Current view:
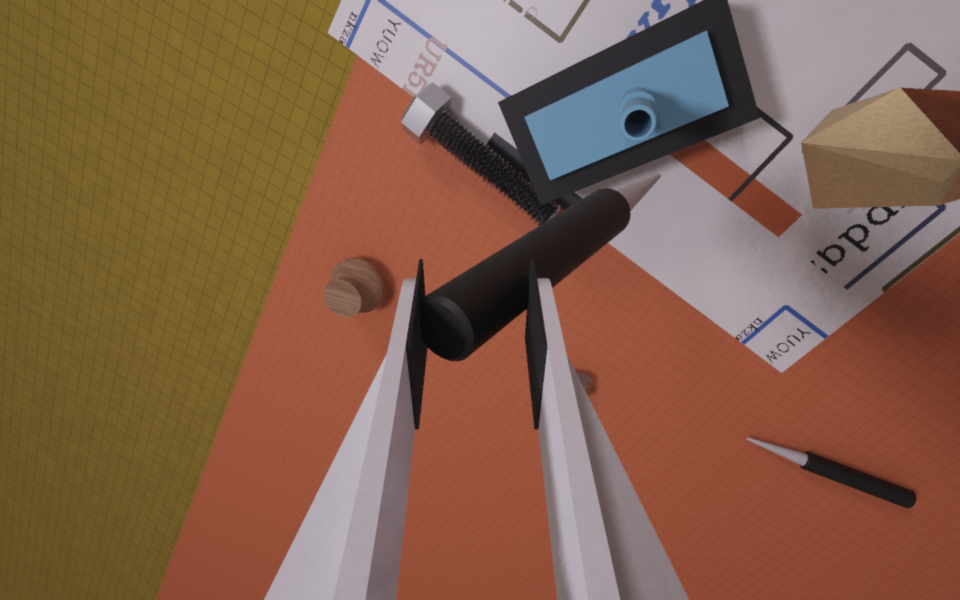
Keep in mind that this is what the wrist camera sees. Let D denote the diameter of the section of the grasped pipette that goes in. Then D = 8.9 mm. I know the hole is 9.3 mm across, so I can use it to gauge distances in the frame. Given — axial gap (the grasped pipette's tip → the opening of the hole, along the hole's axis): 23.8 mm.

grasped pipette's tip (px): [658, 176]
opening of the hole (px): [637, 123]
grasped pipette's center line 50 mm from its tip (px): [592, 222]
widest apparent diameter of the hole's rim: 29 px
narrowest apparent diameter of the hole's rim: 26 px
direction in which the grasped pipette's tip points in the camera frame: [0.57, -0.41, 0.71]
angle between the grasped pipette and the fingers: 36°
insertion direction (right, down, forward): [0.26, -0.41, 0.87]
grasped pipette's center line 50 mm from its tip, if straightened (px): [666, 217]
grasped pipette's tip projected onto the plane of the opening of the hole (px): [655, 162]

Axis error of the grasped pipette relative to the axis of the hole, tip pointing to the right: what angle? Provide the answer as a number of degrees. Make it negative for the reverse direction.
20

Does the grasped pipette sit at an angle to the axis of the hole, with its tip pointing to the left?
no

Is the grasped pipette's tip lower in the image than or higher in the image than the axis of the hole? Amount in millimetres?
lower, 13.2 mm

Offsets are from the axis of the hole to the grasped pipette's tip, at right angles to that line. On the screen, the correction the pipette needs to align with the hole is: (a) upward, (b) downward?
(a) upward

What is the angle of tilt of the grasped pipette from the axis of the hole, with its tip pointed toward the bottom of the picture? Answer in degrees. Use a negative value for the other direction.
-4
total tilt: 21°
